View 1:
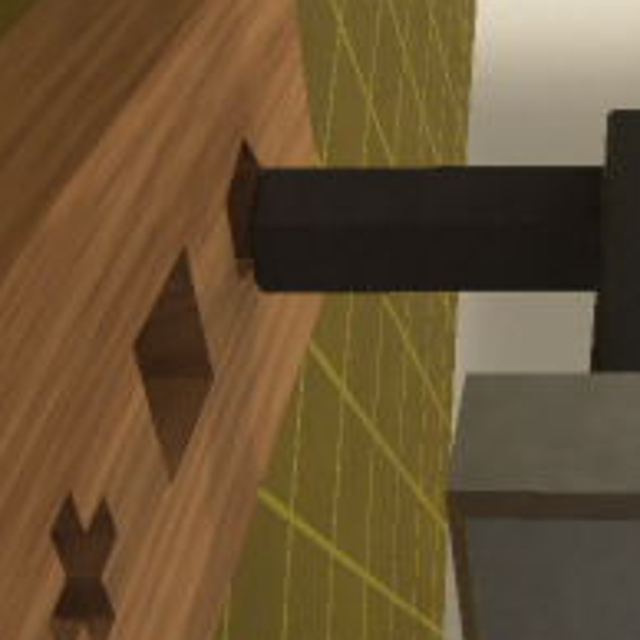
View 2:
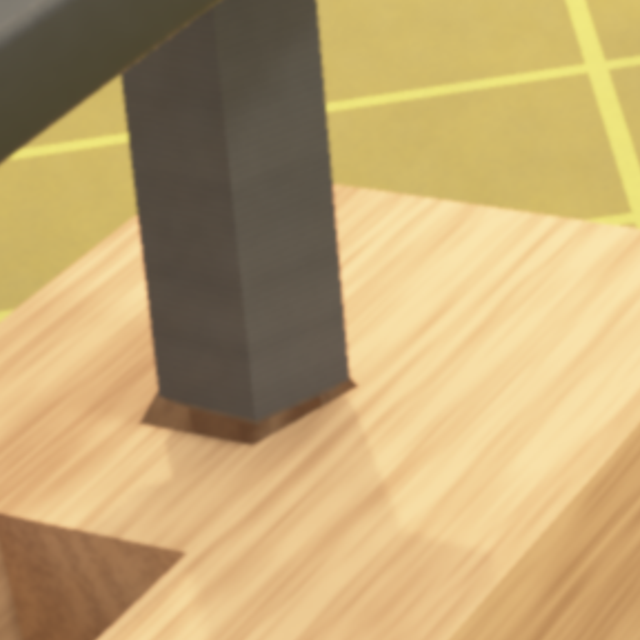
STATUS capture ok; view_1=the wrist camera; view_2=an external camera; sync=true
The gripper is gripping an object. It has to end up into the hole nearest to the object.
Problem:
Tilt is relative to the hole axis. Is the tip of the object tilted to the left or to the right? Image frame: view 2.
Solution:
The tip is tilted to the left.
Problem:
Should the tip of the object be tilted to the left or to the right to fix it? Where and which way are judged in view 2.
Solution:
The tip should be tilted to the right.
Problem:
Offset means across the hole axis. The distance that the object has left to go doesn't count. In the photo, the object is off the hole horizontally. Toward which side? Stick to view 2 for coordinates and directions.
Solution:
The right side
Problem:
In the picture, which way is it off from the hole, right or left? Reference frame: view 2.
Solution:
right
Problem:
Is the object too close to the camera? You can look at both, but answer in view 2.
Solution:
Yes.
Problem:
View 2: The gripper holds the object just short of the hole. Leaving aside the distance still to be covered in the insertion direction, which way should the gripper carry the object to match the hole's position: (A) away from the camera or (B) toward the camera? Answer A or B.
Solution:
A
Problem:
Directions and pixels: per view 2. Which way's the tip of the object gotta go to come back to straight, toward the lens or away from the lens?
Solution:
Away
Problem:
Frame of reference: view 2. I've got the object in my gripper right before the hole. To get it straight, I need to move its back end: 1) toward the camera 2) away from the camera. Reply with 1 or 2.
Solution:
1
